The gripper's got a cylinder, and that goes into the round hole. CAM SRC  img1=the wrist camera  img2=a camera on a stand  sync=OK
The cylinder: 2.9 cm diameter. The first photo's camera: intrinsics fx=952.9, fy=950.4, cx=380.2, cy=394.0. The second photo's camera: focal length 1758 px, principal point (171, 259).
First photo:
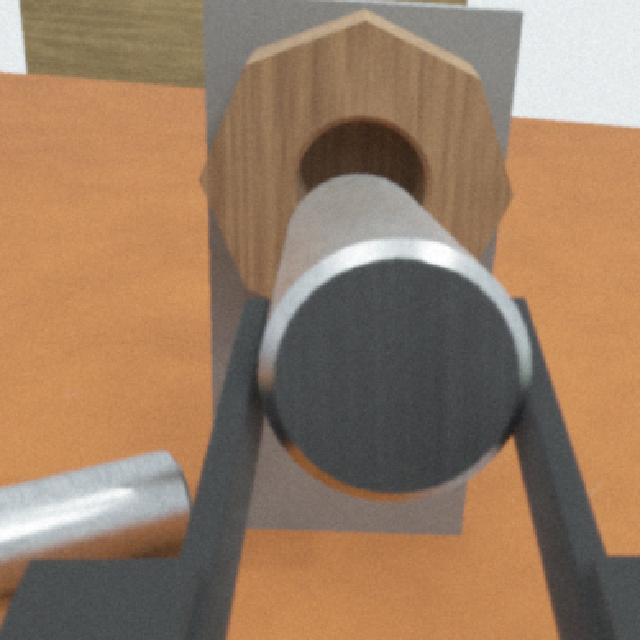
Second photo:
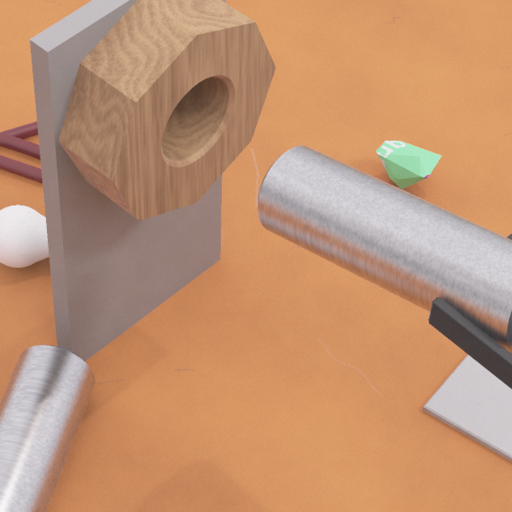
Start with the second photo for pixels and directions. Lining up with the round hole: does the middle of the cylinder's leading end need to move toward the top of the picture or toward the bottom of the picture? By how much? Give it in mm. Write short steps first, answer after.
Leading end at (285, 187), round hole at (198, 121)
Gap along the axis ≈ 38.9 mm
Pushed straight in, it lands at (196, 126)
Its miss has a component of 4.8 px toward the bottom of the picture
Scale that way ≈ 3.1 px/mm
Offset = 4.8 / 3.1 = 1.5 mm
So: 1.5 mm up
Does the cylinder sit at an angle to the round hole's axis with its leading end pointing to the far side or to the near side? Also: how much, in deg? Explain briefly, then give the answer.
If it were straight, the cylinder would be seen about 63° from end-on
It's seen about 56° from end-on
Its back end leans 63 - 56 = 7° to the near side, so its leading end points to the far side
So: 7° to the far side
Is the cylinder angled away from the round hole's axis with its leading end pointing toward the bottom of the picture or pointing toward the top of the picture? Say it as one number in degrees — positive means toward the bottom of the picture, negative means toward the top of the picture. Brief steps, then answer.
Leading end at (285, 187)
50 mm back along its center line: (411, 248)
If it were straight, that would be at (407, 272)
The difference has a component of 21.8 px toward the top of the picture
At about 3.37 px/mm, that's 21.8 / 3.37 = 6.5 mm
Its back end leans asin(6.5 / 50) = 7° that way, so its leading end points toward the bottom of the picture
So: 7
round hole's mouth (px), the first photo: (361, 188)
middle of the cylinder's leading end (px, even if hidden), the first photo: (358, 247)
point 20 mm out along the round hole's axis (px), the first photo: (362, 213)
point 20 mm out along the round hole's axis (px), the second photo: (243, 152)
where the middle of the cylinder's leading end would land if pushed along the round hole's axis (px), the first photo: (357, 194)
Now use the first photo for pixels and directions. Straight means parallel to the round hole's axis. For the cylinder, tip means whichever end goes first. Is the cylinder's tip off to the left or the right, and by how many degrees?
The left, 2°
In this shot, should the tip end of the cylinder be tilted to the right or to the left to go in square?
It should be tilted to the right.
